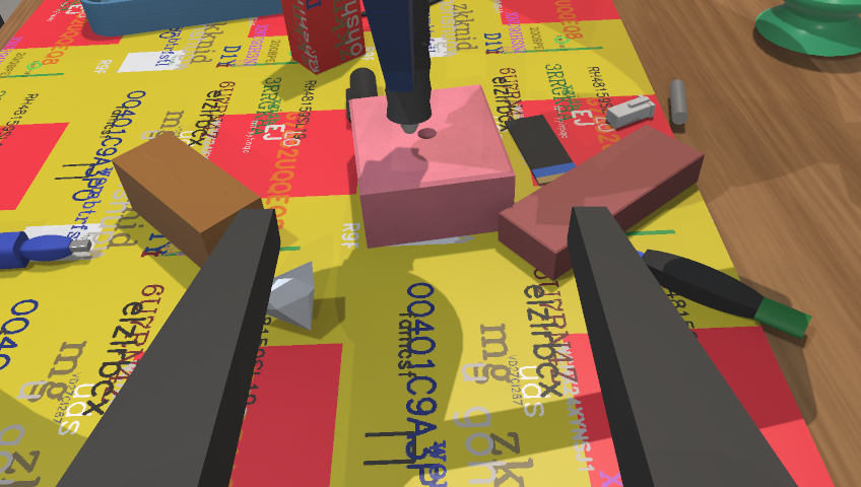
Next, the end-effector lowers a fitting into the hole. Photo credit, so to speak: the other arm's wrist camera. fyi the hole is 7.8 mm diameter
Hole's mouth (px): (427,133)
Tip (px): (409,131)
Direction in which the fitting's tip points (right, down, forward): [0.02, 0.80, 0.60]
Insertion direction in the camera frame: [0.04, 0.72, 0.69]
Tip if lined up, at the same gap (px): (425,108)
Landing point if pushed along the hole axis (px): (411,157)
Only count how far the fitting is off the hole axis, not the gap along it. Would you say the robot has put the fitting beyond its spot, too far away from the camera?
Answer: No
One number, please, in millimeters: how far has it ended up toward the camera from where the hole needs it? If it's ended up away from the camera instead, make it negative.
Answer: +15 mm
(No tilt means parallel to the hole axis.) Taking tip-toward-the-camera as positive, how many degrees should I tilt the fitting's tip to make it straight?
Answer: -7 degrees
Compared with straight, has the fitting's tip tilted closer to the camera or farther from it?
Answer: Closer to the camera.
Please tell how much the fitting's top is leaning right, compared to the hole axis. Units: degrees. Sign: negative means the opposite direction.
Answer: 2
